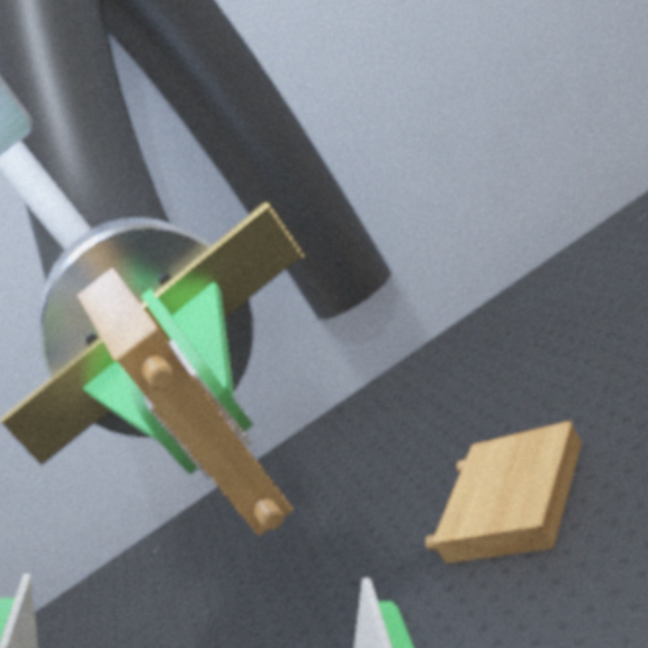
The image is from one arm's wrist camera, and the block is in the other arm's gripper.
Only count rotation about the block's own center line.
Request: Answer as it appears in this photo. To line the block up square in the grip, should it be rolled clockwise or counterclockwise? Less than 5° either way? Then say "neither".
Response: neither
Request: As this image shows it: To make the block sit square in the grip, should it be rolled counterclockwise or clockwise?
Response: Counterclockwise
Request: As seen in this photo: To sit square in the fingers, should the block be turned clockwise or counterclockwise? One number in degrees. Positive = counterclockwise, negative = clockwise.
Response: +2
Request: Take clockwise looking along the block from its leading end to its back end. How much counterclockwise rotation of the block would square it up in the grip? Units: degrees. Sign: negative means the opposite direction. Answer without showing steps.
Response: +2
